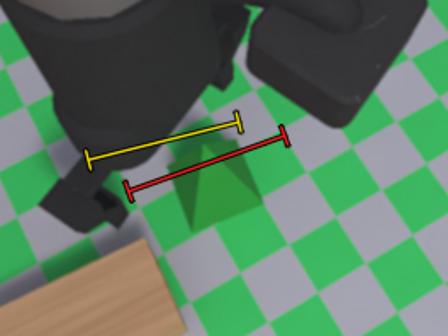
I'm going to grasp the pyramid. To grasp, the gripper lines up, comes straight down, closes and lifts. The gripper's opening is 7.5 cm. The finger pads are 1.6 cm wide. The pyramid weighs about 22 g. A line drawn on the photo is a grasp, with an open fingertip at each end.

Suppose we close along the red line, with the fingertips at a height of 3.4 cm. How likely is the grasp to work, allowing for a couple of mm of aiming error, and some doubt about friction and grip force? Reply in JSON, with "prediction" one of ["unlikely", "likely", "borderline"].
{"prediction": "likely"}
